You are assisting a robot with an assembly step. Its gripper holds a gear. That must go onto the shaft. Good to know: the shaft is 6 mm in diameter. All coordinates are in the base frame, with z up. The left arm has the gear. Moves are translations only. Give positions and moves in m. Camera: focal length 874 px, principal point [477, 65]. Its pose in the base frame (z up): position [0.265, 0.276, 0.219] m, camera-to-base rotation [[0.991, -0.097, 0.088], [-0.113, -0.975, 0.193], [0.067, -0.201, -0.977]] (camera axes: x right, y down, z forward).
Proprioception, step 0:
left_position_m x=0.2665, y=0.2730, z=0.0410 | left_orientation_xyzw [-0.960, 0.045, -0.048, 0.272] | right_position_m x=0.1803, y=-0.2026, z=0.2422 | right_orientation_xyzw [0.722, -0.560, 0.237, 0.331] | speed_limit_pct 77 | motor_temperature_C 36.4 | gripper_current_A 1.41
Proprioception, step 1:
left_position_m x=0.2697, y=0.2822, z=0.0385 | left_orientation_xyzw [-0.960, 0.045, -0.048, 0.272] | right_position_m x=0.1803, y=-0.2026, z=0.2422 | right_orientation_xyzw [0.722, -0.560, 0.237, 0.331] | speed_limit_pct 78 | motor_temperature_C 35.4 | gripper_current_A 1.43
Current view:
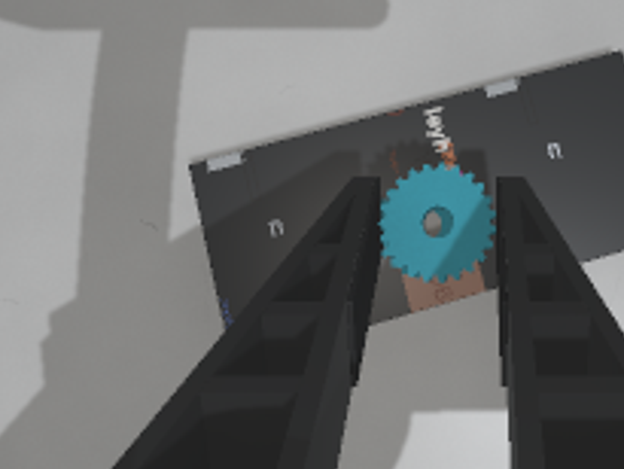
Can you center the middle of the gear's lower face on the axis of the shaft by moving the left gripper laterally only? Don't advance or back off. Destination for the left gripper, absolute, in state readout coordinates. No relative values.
x=0.2672, y=0.2825, z=0.0385
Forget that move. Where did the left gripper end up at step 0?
x=0.2665, y=0.2730, z=0.0410
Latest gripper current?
1.43 A
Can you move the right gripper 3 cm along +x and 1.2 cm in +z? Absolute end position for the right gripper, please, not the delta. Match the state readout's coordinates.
x=0.2103, y=-0.2026, z=0.2542
